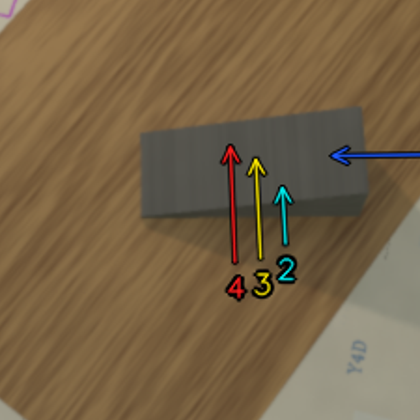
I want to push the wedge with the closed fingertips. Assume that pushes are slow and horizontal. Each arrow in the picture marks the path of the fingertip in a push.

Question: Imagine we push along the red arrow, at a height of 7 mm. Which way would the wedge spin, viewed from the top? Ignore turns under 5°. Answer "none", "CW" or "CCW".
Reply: CW
